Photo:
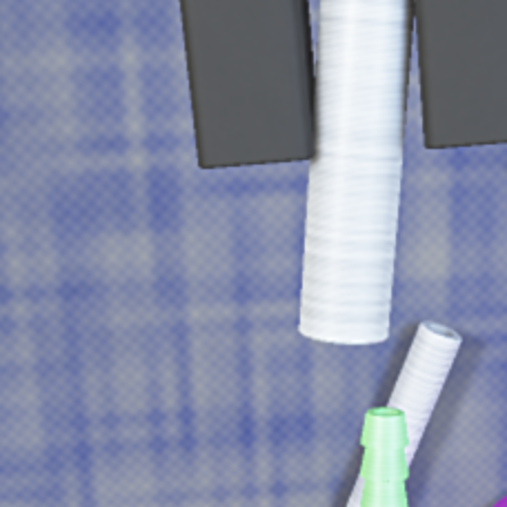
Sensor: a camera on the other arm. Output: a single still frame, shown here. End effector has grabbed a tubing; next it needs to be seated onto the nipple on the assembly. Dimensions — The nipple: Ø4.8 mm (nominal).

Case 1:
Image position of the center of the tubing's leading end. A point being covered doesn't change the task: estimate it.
(343, 335)

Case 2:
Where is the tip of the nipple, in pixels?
(385, 412)

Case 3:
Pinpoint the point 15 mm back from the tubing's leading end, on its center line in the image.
(354, 179)

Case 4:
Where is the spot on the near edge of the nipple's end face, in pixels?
(386, 416)

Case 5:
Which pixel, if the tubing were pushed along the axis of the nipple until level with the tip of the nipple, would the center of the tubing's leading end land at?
(342, 407)

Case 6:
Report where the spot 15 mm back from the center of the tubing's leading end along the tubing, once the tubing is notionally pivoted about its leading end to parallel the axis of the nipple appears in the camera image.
(345, 178)

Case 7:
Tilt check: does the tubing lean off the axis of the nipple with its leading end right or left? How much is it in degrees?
3 degrees left

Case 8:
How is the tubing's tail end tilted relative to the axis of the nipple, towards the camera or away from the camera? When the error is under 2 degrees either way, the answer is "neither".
neither

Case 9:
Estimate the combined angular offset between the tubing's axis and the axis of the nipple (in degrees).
3
